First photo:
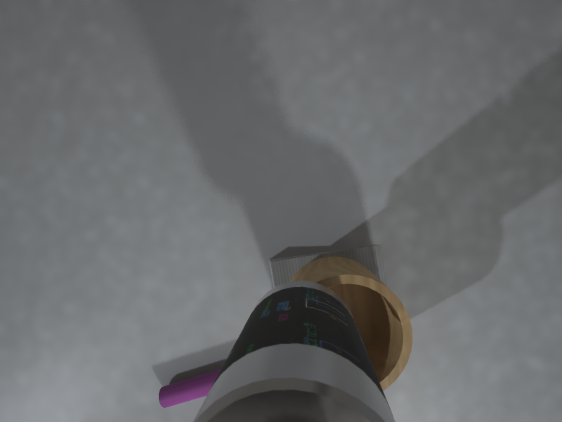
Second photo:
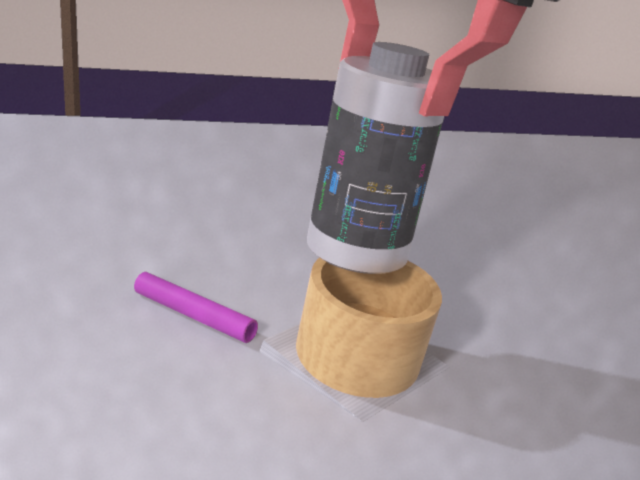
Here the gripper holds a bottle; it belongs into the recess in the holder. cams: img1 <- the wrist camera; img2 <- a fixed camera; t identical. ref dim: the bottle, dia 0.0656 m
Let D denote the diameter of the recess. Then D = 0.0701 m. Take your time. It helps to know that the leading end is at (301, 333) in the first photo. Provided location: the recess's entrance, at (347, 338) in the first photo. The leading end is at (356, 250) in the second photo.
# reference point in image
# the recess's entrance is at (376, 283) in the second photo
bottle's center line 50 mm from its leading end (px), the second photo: (372, 178)
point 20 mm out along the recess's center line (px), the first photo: (354, 354)
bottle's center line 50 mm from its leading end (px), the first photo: (299, 375)
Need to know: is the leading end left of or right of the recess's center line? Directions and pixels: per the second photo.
left
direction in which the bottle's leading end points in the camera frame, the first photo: [0.08, -0.01, 1.00]
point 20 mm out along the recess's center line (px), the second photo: (384, 255)
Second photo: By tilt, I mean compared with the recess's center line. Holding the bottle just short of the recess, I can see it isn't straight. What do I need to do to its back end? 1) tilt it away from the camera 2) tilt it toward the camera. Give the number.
2
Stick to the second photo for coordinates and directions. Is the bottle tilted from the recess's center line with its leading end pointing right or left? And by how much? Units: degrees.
right, 1°
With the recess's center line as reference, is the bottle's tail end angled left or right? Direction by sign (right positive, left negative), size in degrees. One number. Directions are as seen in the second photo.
-1
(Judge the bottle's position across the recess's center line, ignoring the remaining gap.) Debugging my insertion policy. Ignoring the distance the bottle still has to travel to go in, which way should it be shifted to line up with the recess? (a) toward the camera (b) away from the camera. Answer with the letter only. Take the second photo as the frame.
a
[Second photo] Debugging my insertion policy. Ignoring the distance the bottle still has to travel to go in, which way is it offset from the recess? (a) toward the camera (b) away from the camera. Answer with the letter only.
b
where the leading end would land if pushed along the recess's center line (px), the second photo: (355, 257)
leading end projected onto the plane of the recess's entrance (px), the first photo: (301, 330)
